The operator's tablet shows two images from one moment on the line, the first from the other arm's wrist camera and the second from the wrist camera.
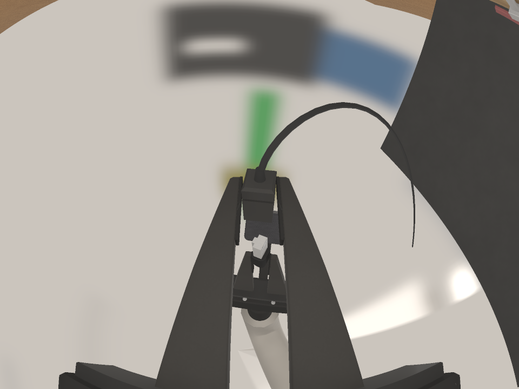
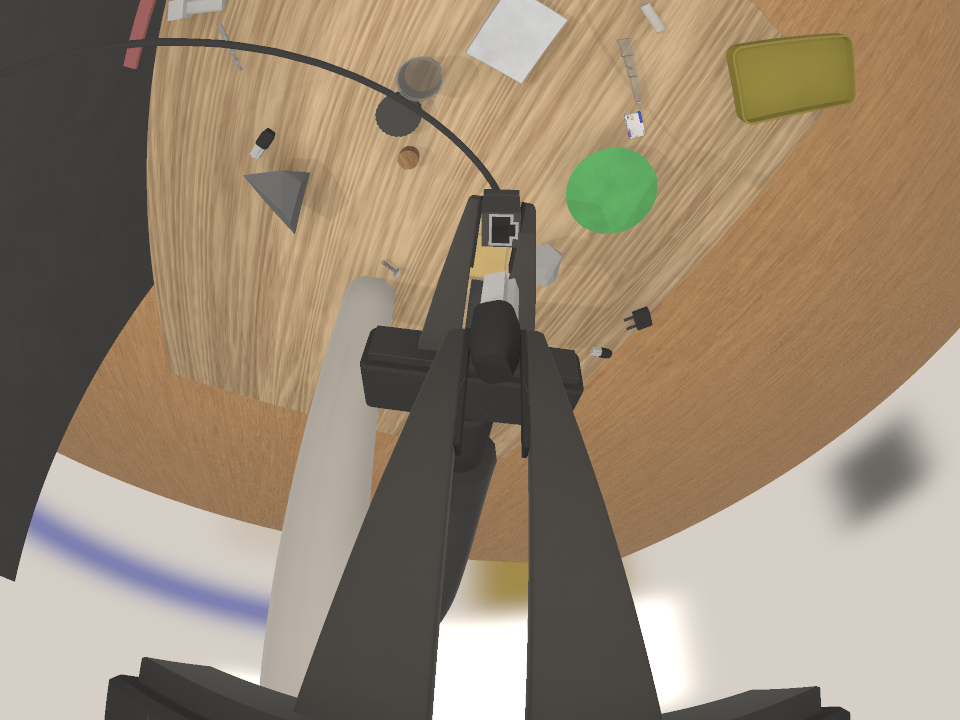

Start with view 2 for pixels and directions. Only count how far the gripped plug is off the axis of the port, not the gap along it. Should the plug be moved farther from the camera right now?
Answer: Yes
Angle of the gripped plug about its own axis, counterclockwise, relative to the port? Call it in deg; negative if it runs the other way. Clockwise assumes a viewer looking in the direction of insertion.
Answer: +17.9
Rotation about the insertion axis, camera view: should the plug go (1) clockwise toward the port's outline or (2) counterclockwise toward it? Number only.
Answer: 1
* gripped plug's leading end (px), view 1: (259, 242)
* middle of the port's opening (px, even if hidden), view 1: (259, 209)
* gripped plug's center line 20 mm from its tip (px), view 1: (260, 254)
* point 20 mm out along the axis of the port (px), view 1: (259, 229)
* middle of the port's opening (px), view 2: (500, 230)
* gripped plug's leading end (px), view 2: (500, 287)
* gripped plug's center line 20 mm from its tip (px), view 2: (496, 331)
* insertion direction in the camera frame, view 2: [0.05, -0.75, 0.66]
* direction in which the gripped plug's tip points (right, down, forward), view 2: [0.09, -0.75, 0.66]
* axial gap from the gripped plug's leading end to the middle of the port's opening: 41 mm
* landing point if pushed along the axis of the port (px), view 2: (501, 224)
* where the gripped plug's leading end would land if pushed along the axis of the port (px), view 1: (260, 206)
